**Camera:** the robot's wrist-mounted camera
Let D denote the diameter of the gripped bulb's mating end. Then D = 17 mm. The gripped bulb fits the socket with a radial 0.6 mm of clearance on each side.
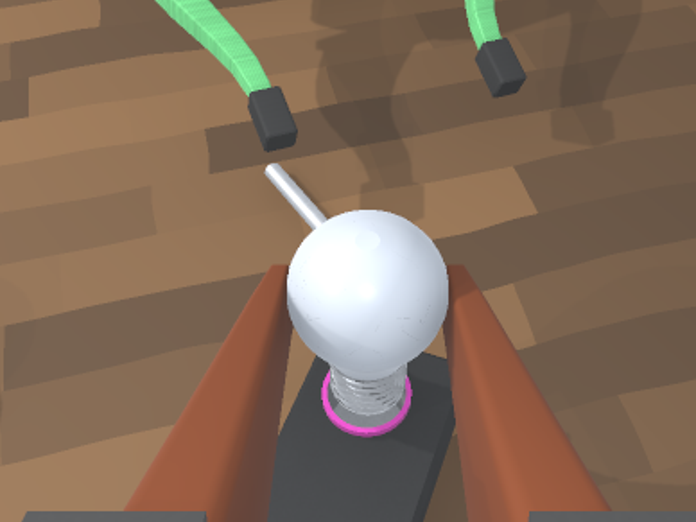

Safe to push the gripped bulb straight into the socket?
Yes. It's lined up and straight, so slide it straight in.
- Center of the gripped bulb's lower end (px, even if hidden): (368, 384)
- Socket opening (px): (366, 391)
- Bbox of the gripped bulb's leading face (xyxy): [334, 354, 402, 414]
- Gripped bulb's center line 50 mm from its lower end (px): (367, 244)
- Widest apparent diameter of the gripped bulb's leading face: 68 px
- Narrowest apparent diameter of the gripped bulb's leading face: 60 px
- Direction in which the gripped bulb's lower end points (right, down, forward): [0.00, 0.56, 0.83]
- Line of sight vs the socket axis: 28.0°
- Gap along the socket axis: 4 mm
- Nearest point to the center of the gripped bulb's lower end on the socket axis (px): (366, 383)
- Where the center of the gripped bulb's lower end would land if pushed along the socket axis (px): (368, 392)
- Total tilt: 0.2°
